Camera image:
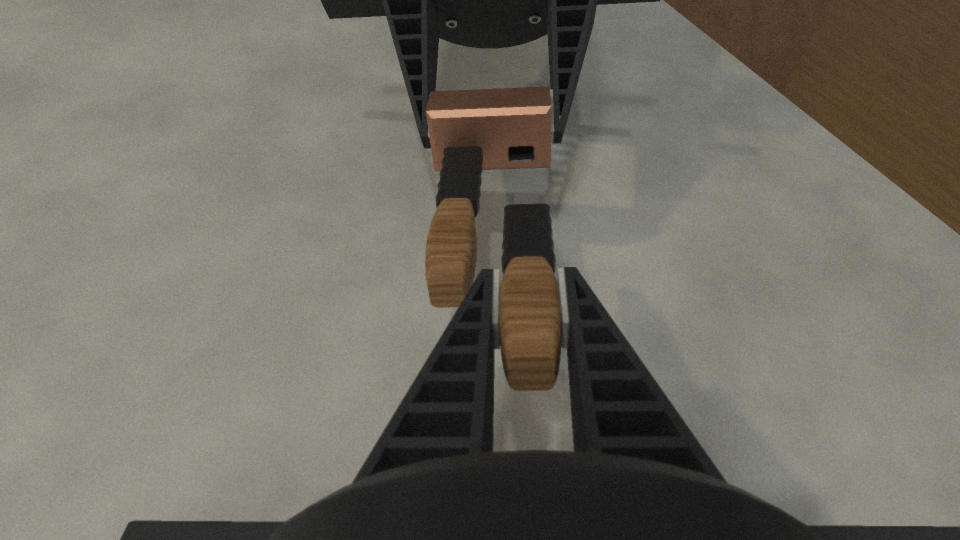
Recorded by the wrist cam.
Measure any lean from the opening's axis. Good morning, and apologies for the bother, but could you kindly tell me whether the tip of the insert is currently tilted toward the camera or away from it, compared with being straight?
Away

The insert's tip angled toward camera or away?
away

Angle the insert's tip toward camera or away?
toward

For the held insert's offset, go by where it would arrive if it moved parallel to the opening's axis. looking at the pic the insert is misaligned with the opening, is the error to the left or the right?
to the right

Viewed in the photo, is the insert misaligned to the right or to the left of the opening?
Right
